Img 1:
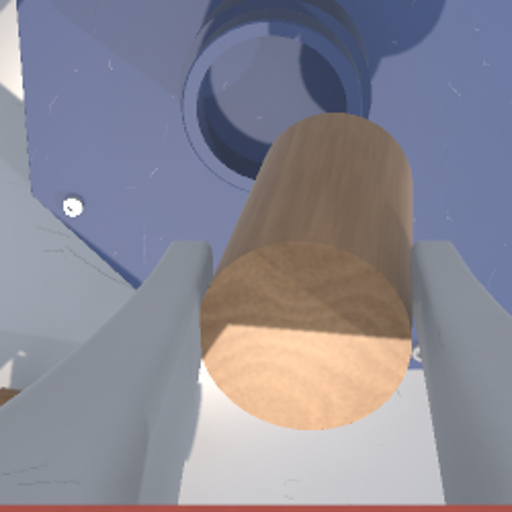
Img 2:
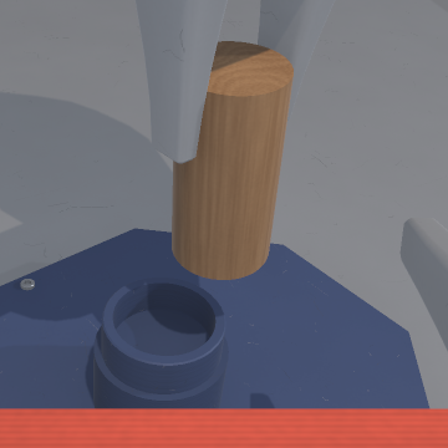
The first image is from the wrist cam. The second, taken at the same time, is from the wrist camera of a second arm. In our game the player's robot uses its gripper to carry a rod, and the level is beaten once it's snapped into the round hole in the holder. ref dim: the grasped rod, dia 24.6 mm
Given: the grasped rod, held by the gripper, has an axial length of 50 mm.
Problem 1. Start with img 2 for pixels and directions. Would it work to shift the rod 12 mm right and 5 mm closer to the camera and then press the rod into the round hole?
Not yet. That move goes the wrong way. Swing the rod's back end 3° right and 4° farther from the camera, pivoting on its tip. Move the rod 12 mm left and 5 mm closer to the camera. Then guide it straight in.
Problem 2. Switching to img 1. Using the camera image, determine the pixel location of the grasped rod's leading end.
(336,186)
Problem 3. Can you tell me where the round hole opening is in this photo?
(271,111)
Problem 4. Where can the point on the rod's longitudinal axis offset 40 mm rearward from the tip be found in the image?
(311,301)
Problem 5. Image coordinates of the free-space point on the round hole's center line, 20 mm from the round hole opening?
(265,145)
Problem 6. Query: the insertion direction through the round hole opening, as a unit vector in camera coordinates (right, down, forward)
[0.02, -0.39, 0.92]
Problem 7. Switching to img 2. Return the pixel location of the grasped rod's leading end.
(220,245)
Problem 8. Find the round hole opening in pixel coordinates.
(164,317)
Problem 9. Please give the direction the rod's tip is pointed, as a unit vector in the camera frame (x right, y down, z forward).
[-0.04, 0.78, 0.62]
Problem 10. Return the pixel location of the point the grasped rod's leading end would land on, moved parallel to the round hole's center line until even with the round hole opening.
(210,310)
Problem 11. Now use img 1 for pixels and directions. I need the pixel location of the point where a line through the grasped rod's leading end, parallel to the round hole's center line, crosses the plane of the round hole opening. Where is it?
(335,143)
